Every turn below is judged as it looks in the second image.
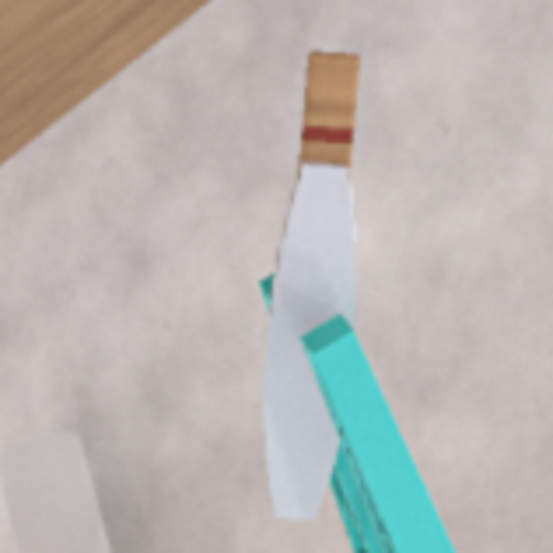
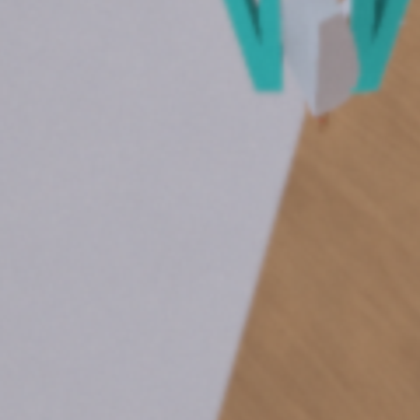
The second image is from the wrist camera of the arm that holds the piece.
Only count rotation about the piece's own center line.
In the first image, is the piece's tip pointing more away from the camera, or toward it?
Toward
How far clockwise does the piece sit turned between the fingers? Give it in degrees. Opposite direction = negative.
-26
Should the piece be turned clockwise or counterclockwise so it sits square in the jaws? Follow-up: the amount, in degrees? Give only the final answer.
Clockwise, 26°
